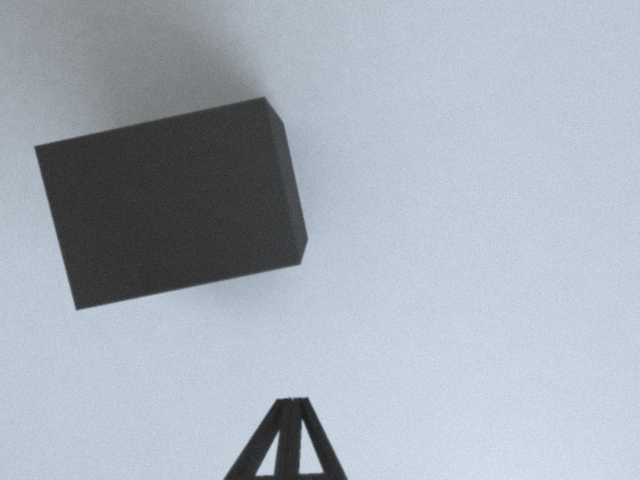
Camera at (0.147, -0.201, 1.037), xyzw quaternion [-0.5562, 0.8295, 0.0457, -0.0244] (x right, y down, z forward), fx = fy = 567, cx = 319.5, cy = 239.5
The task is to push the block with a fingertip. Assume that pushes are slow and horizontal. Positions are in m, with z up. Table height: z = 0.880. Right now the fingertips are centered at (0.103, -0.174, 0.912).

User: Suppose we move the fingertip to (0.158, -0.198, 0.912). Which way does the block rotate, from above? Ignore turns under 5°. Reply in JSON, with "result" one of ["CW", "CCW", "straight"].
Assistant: {"result": "CCW"}

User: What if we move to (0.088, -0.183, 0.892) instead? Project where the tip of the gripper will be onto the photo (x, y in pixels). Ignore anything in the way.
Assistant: (348, 415)

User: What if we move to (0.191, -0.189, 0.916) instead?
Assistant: (191, 6)

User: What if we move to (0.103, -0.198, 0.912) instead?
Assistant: (390, 369)
